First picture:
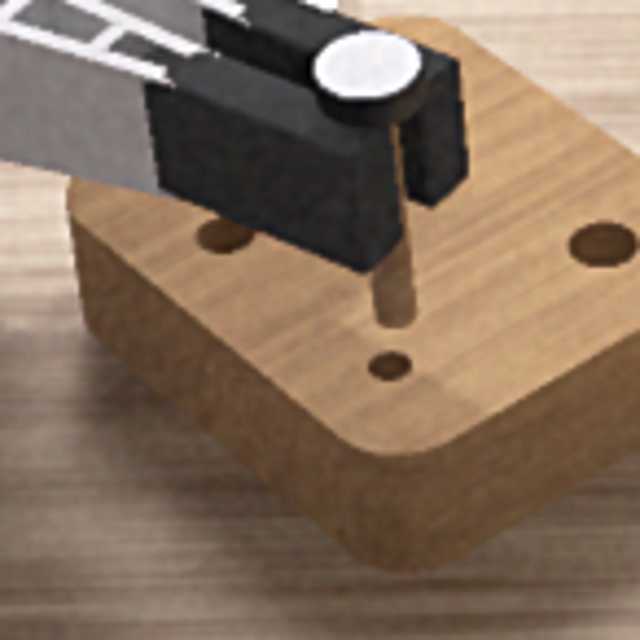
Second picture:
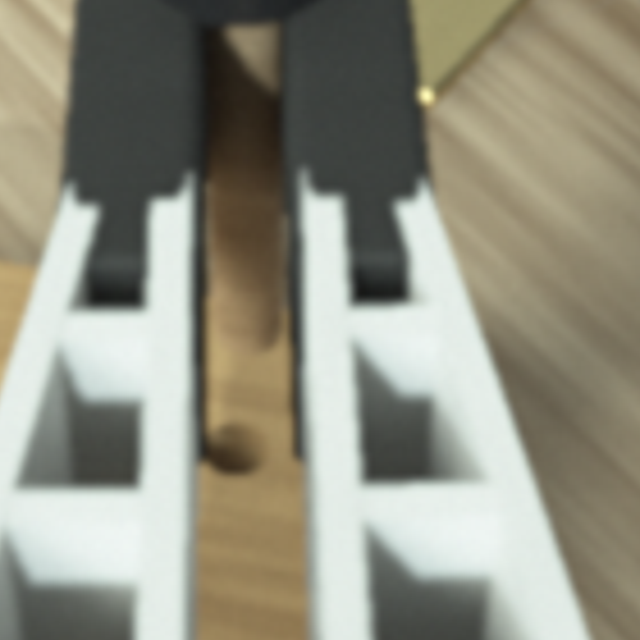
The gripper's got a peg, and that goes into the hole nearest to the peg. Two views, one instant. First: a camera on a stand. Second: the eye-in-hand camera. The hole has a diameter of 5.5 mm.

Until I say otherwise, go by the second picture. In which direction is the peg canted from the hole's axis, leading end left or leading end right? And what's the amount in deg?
2 degrees left

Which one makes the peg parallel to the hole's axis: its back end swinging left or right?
Left

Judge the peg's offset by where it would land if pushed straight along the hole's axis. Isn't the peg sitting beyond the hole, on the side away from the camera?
Yes

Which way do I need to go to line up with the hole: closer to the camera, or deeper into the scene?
Closer to the camera.

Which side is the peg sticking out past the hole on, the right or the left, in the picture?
right

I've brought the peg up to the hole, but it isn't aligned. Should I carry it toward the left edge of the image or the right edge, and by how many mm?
The left edge, 1.6 mm
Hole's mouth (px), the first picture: [390, 366]
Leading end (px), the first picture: [396, 314]
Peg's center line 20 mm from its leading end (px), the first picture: [381, 188]
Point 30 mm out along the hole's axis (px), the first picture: [374, 175]
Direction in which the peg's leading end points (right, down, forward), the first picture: [-0.01, 0.78, 0.63]
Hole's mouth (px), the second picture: [236, 449]
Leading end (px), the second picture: [248, 329]
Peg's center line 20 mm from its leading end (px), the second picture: [245, 130]
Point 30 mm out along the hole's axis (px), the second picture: [213, 166]
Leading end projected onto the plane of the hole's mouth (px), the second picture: [254, 421]
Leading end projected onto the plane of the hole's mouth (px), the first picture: [401, 381]

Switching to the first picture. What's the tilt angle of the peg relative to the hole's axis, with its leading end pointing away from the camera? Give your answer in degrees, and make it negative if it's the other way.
2

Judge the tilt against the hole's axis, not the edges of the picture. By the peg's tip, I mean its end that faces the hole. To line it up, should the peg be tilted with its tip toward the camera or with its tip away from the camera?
Tilt it 2° with its tip toward the camera.
